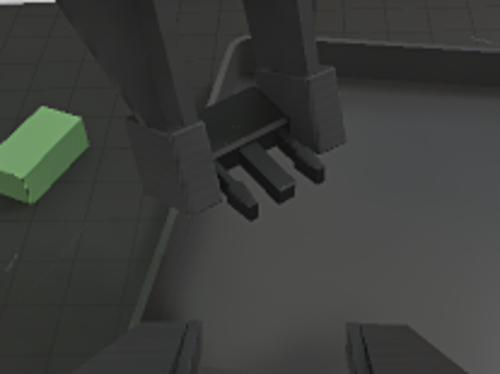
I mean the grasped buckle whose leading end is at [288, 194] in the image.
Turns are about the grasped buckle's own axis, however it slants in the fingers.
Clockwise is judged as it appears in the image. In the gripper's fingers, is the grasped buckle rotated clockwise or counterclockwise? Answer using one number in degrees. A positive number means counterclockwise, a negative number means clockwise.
6
